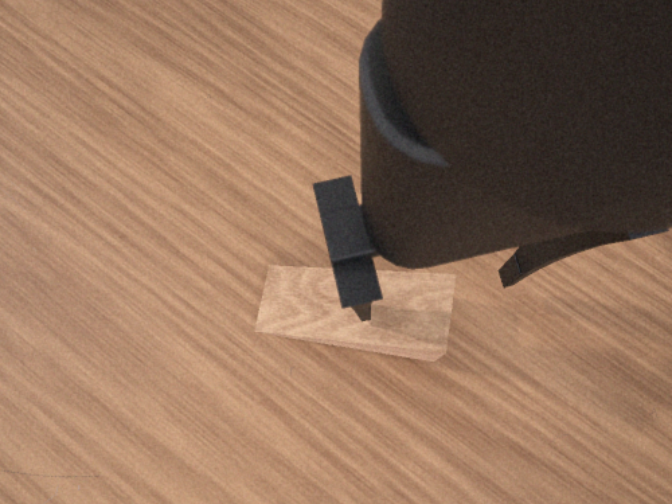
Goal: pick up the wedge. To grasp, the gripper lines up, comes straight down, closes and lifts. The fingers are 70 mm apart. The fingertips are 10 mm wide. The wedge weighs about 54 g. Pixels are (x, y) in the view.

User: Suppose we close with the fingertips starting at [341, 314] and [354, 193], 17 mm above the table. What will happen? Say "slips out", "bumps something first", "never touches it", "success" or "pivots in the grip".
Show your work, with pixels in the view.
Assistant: Way in: a finger hits the wedge at [349, 314].
Answer: bumps something first
